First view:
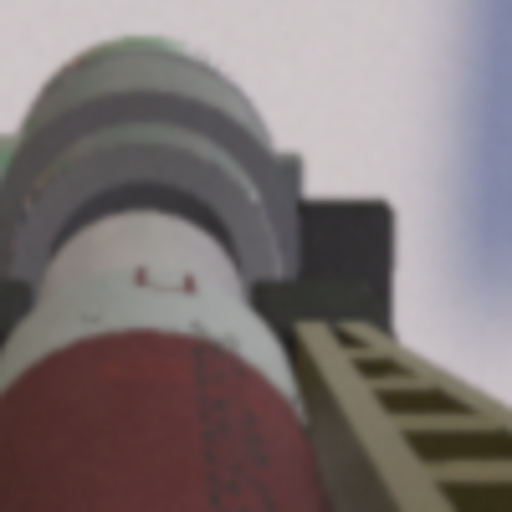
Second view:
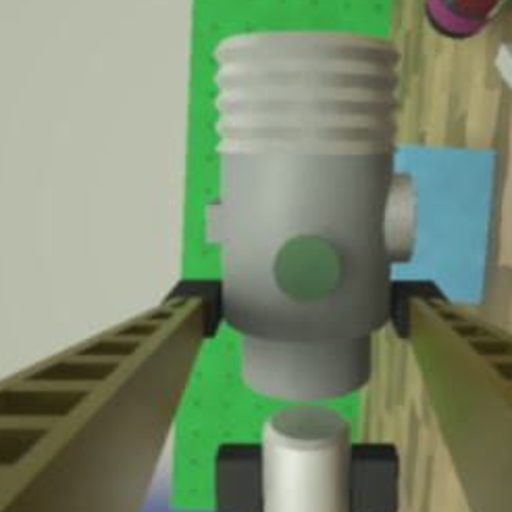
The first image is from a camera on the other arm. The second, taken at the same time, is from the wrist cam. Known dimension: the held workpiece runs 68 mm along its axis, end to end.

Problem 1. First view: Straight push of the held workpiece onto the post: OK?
Yes. It's lined up and straight, so slide it straight on.
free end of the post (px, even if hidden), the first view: x=141, y=308
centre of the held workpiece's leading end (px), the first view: x=144, y=276
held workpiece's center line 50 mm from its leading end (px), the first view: x=143, y=181
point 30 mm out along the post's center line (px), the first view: x=141, y=235
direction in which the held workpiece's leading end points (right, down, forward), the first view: [0.01, 0.18, -0.98]
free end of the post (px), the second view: x=307, y=421
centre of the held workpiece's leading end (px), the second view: x=306, y=372
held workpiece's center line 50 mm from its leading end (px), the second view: x=307, y=137
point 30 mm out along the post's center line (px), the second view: x=308, y=287
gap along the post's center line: 11.1 mm
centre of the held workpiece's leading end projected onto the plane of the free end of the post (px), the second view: x=306, y=420
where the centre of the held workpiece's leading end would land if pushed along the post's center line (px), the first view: x=144, y=307
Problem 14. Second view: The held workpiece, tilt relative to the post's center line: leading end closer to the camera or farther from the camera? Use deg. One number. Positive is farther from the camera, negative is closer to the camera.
0
